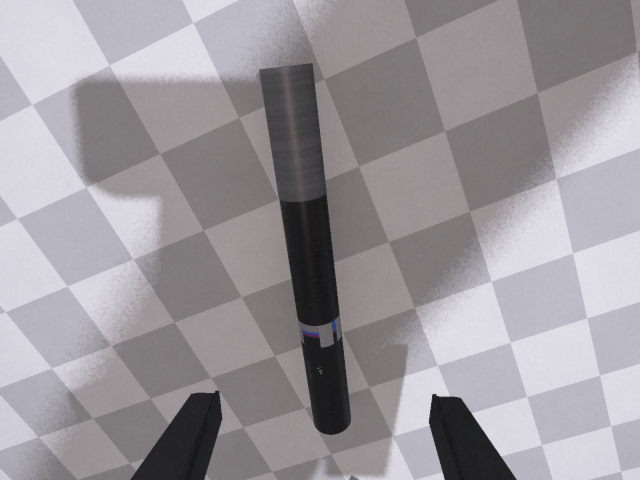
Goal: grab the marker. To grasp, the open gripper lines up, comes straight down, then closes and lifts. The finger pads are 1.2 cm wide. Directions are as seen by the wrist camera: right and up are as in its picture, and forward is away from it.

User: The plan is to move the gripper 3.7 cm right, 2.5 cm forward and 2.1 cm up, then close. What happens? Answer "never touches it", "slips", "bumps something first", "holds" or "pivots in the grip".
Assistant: bumps something first

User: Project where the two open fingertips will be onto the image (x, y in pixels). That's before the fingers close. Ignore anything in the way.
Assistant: (335, 322) and (512, 325)

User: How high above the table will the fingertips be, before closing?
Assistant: 1.0 cm
